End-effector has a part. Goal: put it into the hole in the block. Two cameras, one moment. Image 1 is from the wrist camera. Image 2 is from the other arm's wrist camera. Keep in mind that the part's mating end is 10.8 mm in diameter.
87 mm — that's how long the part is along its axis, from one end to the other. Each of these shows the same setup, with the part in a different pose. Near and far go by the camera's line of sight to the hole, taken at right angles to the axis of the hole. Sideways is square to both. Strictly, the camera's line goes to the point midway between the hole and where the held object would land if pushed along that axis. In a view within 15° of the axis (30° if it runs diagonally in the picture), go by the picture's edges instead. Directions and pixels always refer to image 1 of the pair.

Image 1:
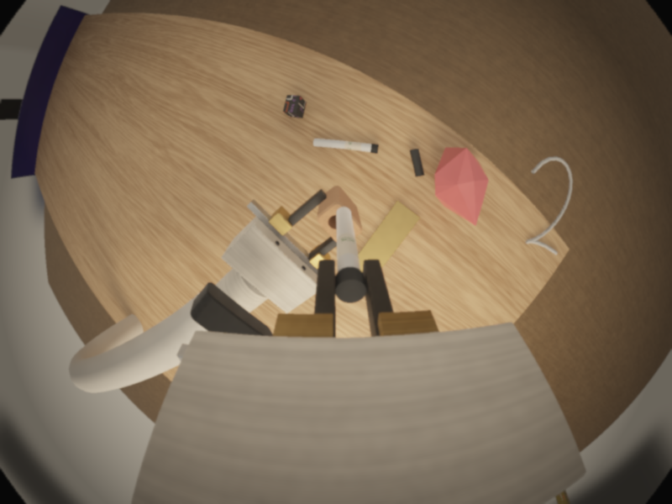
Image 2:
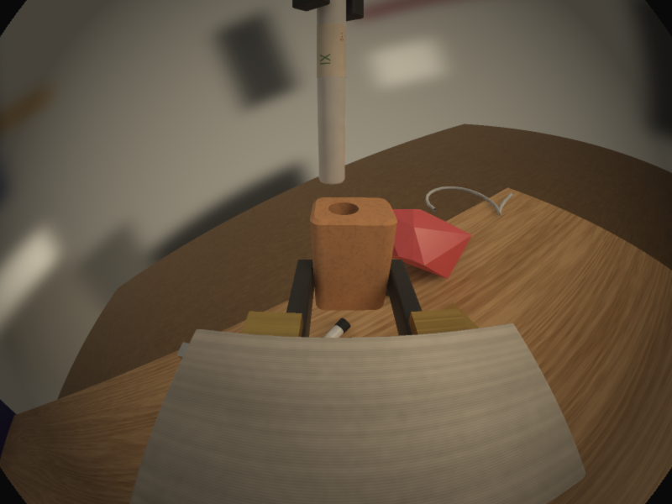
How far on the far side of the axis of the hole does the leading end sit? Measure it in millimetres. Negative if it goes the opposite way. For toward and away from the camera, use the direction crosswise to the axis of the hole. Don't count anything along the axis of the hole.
-10

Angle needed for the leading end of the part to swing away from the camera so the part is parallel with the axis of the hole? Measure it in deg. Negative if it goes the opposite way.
0

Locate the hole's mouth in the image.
(335,222)

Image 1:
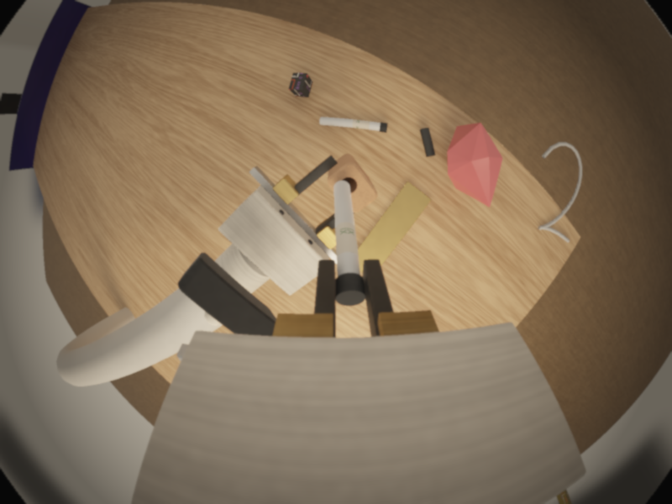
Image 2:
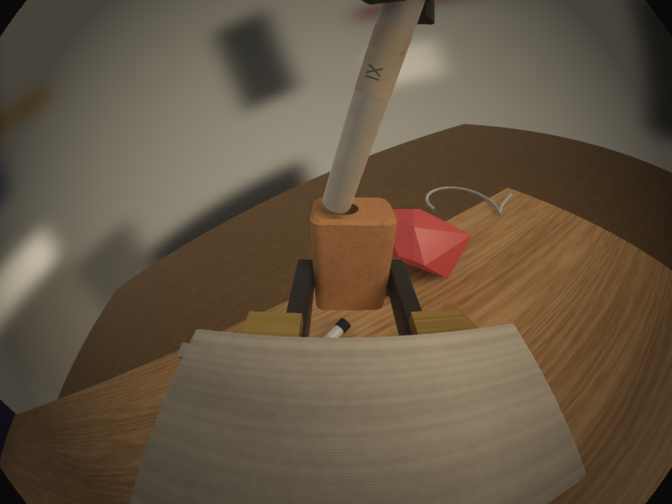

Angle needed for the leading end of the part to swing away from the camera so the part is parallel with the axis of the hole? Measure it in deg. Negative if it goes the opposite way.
18

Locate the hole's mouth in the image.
(348,185)

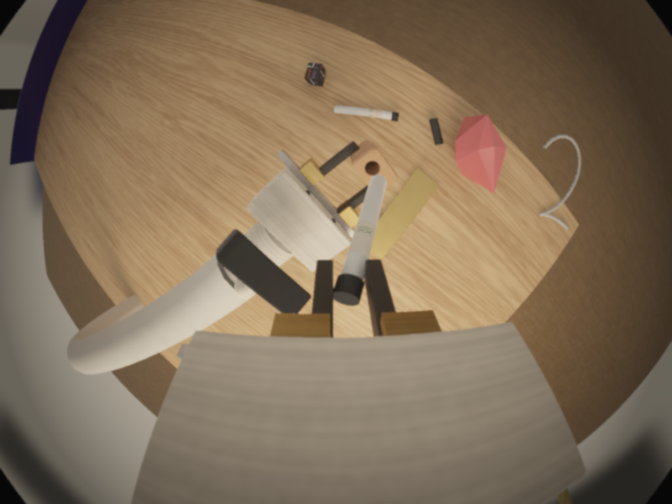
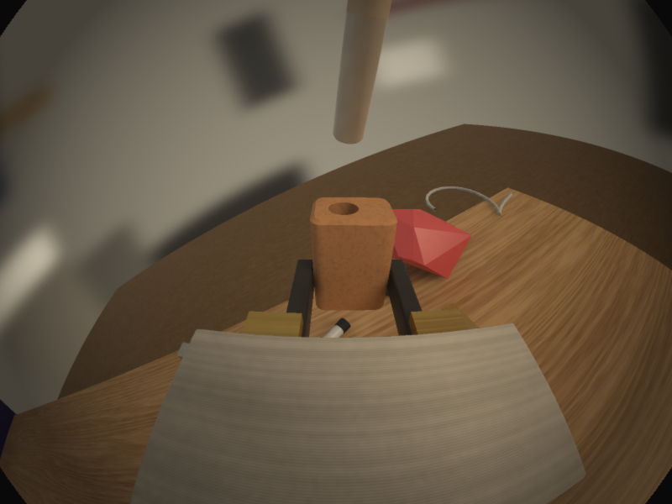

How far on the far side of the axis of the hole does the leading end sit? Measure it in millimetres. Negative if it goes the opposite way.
1

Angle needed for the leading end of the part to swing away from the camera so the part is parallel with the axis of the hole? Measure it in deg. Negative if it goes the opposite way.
8

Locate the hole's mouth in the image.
(372,168)
